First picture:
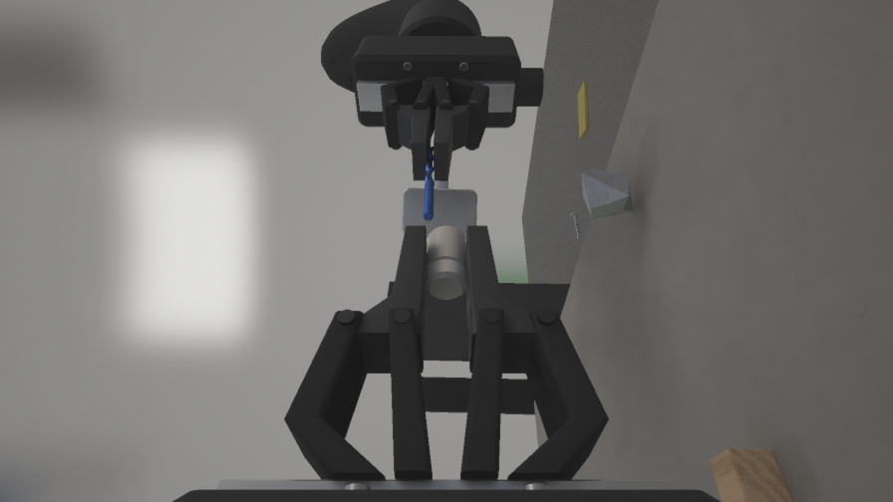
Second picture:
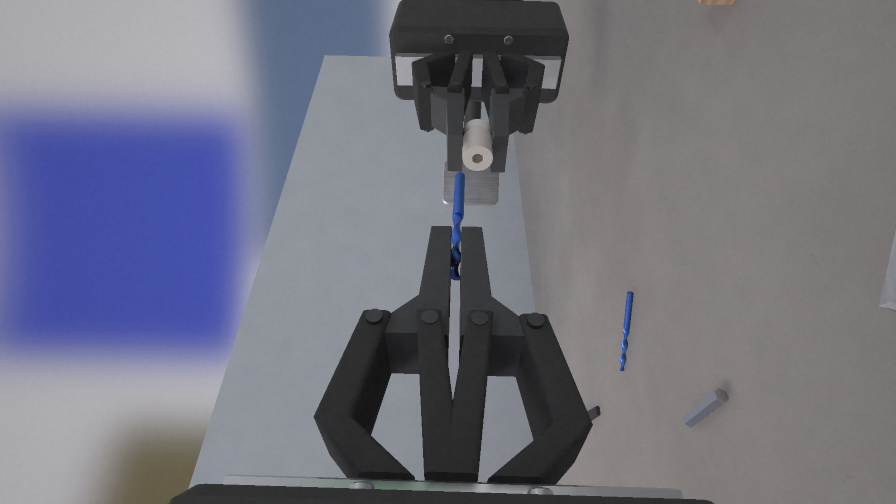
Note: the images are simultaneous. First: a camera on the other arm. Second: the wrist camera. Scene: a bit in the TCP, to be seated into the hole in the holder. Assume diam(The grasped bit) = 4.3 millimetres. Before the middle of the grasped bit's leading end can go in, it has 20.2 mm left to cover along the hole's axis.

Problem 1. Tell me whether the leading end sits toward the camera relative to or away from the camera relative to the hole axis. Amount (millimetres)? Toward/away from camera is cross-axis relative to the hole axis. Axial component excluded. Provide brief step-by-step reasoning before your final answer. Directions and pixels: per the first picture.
Leading end at (428,217), hole at (447,240)
Gap along the axis ≈ 20.2 mm
Pushed straight in, it lands at (425,251)
Its miss has a component of 12.1 px away from the camera
Scale that way ≈ 1.96 px/mm
Offset = 12.1 / 1.96 = 6.2 mm
Answer: Away, 6.2 mm

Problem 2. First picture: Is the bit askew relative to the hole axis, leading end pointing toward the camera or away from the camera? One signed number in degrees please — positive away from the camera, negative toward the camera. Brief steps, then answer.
Leading end at (428,217)
50 mm back along its center line: (430,156)
If it were straight, that would be at (432,152)
The difference has a component of 4.2 px away from the camera
At about 1.77 px/mm, that's 4.2 / 1.77 = 2.4 mm
Its tail end leans asin(2.4 / 50) = 3° that way, so its leading end points toward the camera
Answer: -3

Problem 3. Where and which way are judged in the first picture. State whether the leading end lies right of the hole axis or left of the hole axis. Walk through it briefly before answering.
Leading end at (428,217), hole at (447,240)
Gap along the axis ≈ 20.2 mm
Pushed straight in, it lands at (425,251)
Its miss has a component of 20.7 px left
Scale that way ≈ 2.69 px/mm
Offset = 20.7 / 2.69 = 7.7 mm
Answer: Left
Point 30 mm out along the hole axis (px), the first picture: (448,191)
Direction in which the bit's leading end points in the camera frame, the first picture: [0.00, 0.66, -0.75]
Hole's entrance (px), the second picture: (477,158)
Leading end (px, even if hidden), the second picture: (460,175)
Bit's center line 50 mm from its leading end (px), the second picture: (455,260)
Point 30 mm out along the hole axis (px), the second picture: (478,201)
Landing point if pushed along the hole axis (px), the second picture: (460,147)

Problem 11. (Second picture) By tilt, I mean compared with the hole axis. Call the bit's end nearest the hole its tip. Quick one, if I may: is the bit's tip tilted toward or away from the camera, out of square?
Away

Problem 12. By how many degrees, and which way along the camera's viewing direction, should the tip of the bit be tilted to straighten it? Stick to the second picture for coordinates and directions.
3° toward the camera
